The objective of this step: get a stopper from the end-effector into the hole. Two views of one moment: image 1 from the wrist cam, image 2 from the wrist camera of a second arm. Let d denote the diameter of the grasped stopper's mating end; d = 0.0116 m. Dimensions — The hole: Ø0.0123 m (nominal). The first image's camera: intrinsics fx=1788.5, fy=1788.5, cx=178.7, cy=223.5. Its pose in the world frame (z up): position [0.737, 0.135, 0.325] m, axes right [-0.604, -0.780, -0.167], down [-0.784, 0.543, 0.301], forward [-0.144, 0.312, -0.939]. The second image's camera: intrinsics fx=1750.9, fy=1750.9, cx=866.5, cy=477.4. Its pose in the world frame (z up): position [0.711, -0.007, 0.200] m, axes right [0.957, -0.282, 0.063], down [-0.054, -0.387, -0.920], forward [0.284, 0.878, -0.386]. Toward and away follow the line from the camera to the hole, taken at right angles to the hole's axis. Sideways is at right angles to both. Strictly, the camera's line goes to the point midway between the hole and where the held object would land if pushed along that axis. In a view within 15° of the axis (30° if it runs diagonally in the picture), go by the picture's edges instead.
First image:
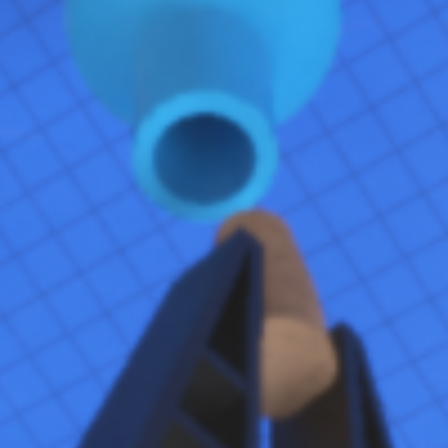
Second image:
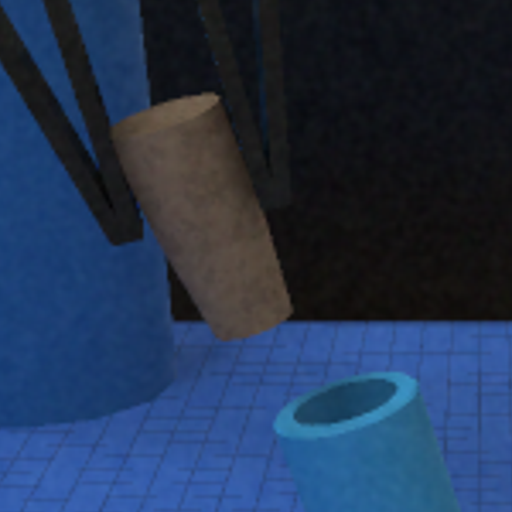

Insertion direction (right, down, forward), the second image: [0.18, 0.88, 0.45]
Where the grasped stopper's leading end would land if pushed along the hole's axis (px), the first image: (250, 188)
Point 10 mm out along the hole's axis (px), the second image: (318, 324)
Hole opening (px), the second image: (345, 401)
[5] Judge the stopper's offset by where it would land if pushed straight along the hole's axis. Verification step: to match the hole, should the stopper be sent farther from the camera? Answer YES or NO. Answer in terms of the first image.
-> NO
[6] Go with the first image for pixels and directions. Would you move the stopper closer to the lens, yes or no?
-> Yes
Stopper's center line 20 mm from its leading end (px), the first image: (270, 343)
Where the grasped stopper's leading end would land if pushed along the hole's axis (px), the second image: (290, 422)
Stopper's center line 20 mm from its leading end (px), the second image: (180, 156)
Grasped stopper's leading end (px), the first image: (253, 242)
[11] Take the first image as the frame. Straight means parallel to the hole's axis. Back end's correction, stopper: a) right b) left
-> b
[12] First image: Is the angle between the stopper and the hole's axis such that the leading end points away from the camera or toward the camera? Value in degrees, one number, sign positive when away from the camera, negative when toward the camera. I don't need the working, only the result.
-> -1
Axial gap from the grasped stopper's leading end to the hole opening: 12.7 mm
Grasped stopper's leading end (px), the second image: (253, 322)
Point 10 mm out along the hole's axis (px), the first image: (204, 200)
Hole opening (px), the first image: (204, 159)
